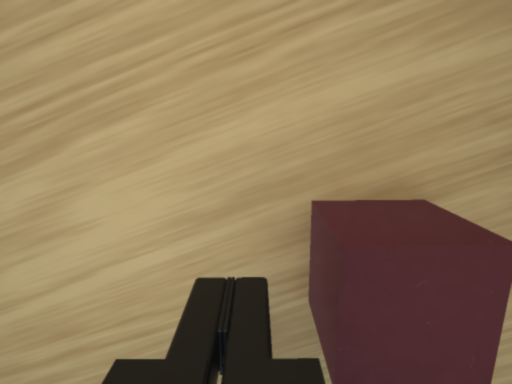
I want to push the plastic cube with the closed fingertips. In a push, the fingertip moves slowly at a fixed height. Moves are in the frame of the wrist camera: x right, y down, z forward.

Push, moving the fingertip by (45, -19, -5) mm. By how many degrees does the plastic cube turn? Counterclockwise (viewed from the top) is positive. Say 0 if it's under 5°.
-25
